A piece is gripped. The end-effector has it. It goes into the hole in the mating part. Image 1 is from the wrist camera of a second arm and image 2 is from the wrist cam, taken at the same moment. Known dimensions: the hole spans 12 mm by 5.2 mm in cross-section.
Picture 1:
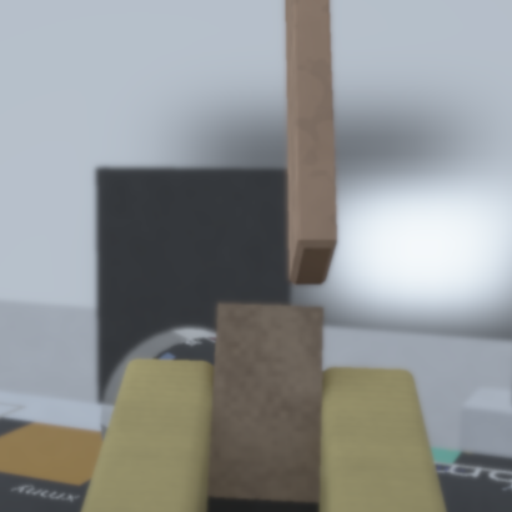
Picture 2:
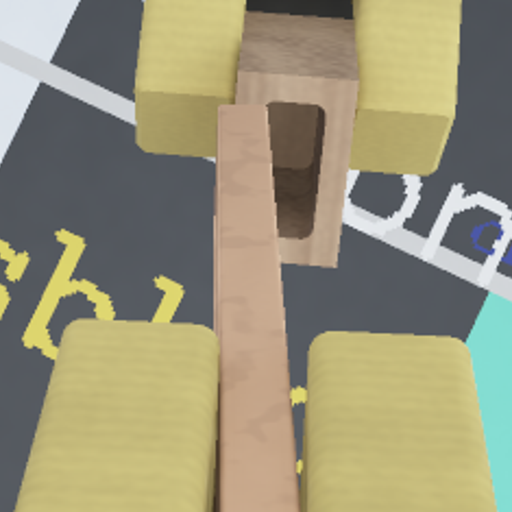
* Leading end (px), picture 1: (312, 267)
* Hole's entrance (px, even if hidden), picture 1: (269, 334)
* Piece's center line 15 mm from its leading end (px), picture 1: (309, 134)
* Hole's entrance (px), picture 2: (288, 171)
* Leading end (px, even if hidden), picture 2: (240, 165)
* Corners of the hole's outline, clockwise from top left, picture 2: (263, 100), (327, 105), (312, 240), (250, 234)
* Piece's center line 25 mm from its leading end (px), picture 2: (244, 293)
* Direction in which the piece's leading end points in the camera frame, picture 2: [0.06, -0.43, 0.90]
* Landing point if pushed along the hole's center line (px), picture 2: (242, 139)
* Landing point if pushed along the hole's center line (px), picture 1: (311, 327)
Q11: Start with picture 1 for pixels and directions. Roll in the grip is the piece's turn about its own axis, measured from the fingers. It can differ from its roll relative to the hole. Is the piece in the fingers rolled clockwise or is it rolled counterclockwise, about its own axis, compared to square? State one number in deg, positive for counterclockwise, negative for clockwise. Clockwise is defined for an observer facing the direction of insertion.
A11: 0
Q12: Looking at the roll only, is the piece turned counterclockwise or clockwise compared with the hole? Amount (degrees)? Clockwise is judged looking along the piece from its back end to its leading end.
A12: Counterclockwise, 3 degrees
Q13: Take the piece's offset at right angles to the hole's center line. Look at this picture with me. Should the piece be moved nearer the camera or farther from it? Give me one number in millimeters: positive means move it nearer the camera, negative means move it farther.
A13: -2.4 mm
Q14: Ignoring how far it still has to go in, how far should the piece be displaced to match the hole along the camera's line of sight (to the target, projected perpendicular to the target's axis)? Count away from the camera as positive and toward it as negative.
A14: +2.4 mm
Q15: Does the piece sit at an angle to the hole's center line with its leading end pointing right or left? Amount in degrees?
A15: Right, 3 degrees
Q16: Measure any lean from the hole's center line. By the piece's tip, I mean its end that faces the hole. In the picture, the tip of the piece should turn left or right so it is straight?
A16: left
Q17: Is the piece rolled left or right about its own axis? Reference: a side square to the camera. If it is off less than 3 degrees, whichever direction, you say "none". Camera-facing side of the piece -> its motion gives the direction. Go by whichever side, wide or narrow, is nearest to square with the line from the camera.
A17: Right
